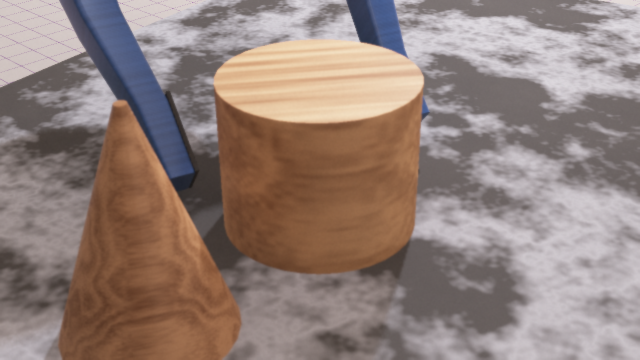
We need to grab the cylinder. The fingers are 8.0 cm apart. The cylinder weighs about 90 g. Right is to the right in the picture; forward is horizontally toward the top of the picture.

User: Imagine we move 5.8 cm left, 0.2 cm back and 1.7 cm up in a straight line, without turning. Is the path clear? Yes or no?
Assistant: Yes
